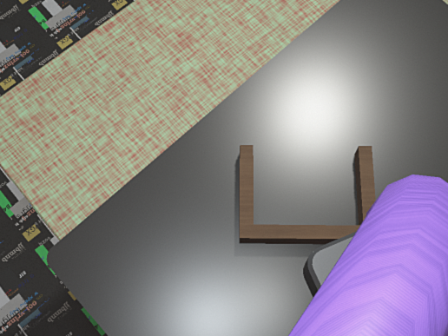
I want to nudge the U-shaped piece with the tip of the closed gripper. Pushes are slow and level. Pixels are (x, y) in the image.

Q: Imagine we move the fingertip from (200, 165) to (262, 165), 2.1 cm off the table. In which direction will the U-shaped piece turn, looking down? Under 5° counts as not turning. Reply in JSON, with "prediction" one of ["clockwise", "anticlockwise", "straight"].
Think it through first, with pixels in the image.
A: In the image, it goes mostly right.
The center of mass is at (306, 208).
The push's line passes above the center of mass.
Pushing right, above the center of mass, turns it clockwise.
Answer: {"prediction": "clockwise"}
